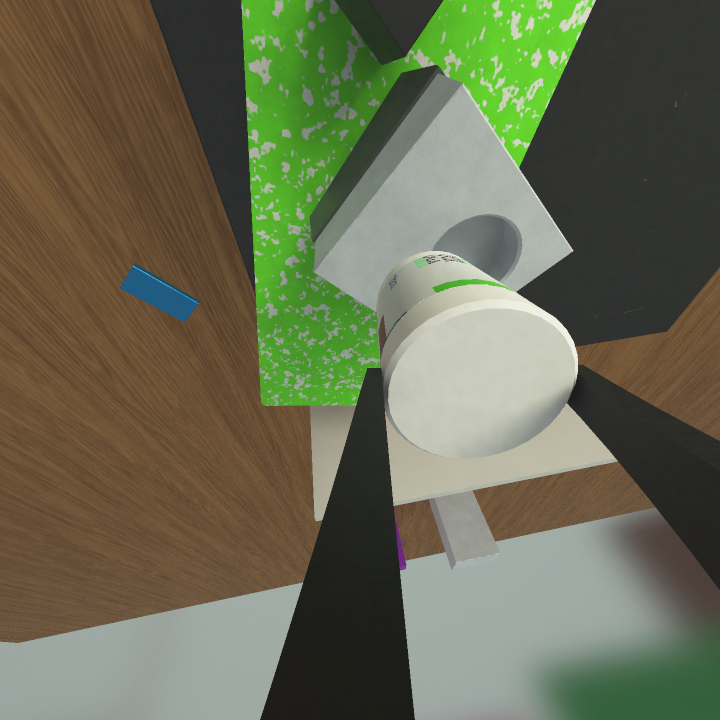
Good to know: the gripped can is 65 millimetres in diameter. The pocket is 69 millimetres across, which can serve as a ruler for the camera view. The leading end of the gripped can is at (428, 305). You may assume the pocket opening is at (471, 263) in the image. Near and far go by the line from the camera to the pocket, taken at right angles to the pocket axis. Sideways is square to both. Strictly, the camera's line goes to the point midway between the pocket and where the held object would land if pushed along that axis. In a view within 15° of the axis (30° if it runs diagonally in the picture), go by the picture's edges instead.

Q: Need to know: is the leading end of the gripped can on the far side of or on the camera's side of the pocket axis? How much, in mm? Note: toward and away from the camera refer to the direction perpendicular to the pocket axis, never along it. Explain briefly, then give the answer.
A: Leading end at (428, 305), pocket at (471, 263)
Gap along the axis ≈ 54.1 mm
Pushed straight in, it lands at (412, 260)
Its miss has a component of 32.4 px towards the camera
Scale that way ≈ 1.09 px/mm
Offset = 32.4 / 1.09 = 29.7 mm
Answer: Camera's side, 29.7 mm
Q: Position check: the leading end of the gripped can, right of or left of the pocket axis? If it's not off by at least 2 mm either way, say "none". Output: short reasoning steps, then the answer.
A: Leading end at (428, 305), pocket at (471, 263)
Gap along the axis ≈ 54.1 mm
Pushed straight in, it lands at (412, 260)
Its miss has a component of 52.5 px left
Scale that way ≈ 1.43 px/mm
Offset = 52.5 / 1.43 = 36.7 mm
Answer: Left
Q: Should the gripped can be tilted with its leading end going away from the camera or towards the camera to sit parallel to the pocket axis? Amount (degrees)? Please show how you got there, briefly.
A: If it were straight, the gripped can would be seen about 41° from end-on
It's seen about 21° from end-on
Its rear end leans 41 - 21 = 20° towards the camera, so its leading end points away from the camera
Answer: Towards, 20°
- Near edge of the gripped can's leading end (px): (403, 263)
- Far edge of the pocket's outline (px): (484, 293)
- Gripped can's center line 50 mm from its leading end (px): (447, 339)
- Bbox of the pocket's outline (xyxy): [427, 217, 519, 300]
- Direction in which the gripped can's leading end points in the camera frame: [0.03, -0.48, 0.87]
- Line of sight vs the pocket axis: 38°
